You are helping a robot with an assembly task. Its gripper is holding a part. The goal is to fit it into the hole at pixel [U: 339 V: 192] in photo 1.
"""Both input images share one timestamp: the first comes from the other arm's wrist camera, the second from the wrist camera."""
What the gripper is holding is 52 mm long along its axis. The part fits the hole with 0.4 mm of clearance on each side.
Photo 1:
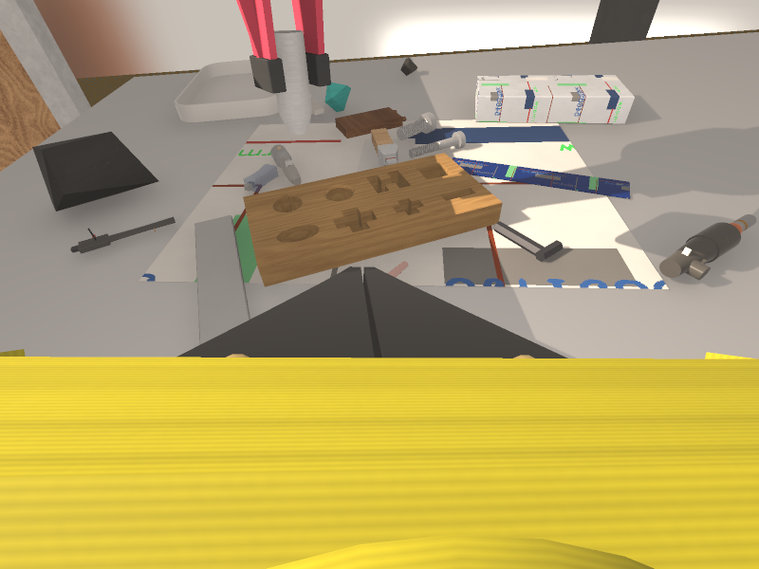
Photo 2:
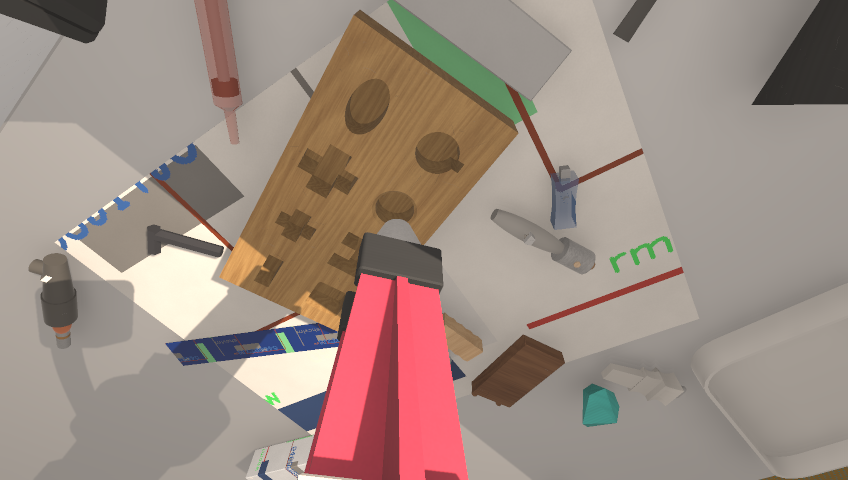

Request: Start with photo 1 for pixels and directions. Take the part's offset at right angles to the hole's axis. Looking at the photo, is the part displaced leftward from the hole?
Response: Yes
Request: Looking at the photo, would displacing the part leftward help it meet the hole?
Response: No
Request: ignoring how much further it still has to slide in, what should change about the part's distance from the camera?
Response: make it farther
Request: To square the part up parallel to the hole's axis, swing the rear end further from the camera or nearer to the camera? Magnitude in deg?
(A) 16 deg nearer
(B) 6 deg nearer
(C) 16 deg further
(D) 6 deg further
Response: B
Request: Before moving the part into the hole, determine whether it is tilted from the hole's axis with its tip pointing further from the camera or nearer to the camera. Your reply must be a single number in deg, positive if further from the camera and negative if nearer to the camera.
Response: -6
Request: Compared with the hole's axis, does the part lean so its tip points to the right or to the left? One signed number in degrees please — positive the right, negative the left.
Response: -3
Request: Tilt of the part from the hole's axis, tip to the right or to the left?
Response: Left
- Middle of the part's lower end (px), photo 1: (298, 132)
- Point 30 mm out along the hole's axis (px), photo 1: (333, 153)
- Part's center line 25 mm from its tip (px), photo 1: (292, 87)
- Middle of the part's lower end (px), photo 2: (397, 230)
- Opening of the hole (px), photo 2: (394, 210)
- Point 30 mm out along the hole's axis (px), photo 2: (389, 244)
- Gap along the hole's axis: 51 mm
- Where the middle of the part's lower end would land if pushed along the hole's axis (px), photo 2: (404, 171)
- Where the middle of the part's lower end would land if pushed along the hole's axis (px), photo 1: (312, 204)
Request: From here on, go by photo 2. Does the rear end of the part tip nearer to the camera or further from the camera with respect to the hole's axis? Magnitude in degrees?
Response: 6 deg further
